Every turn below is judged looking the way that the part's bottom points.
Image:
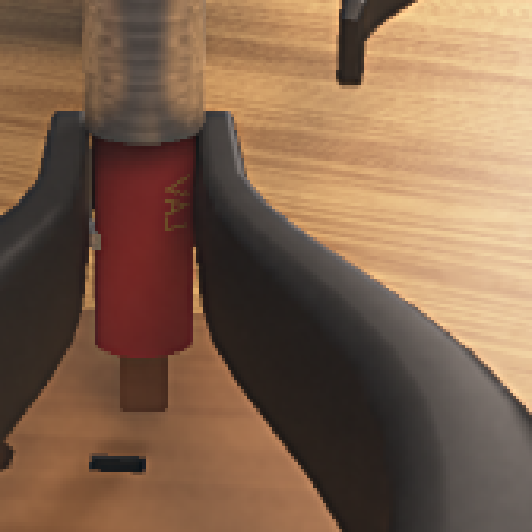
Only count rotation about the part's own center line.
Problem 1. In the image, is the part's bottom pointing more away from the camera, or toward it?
Away
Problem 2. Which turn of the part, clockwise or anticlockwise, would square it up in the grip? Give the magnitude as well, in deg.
Clockwise, 1°
